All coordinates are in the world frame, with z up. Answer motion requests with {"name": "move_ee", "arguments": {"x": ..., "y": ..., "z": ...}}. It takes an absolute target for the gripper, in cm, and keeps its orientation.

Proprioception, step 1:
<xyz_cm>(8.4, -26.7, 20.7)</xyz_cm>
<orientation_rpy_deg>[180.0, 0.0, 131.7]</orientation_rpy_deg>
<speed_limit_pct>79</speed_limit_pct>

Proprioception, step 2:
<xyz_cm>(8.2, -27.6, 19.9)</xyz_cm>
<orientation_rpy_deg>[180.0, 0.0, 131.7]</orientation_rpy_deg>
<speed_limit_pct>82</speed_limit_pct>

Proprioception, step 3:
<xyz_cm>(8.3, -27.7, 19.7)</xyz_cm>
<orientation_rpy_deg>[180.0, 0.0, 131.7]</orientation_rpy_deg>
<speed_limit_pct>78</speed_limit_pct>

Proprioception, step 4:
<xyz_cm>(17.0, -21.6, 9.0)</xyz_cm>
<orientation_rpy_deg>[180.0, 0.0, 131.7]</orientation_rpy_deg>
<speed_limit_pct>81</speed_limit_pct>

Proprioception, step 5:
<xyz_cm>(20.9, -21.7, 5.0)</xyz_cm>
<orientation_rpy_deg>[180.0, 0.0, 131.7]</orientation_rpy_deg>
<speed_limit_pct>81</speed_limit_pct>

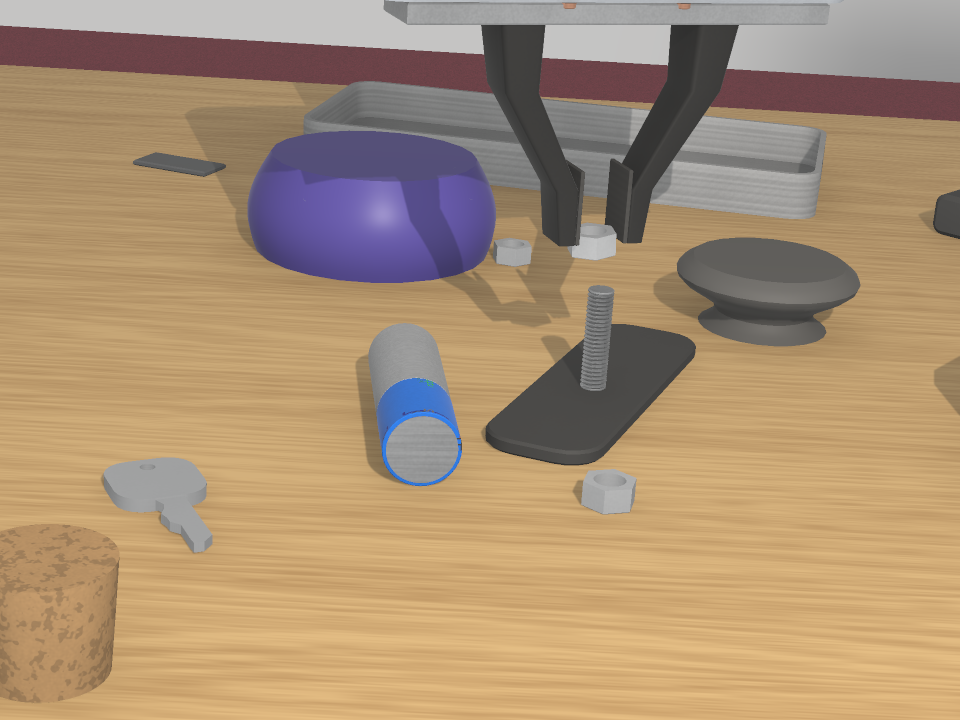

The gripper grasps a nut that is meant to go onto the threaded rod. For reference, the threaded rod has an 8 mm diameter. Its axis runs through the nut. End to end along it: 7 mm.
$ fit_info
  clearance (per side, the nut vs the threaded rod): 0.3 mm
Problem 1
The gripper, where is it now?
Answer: (20.9, -21.7, 5.0)
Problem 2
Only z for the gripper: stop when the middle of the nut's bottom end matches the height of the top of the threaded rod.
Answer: {"name": "move_ee", "arguments": {"x": 20.9, "y": -21.7, "z": 4.0}}
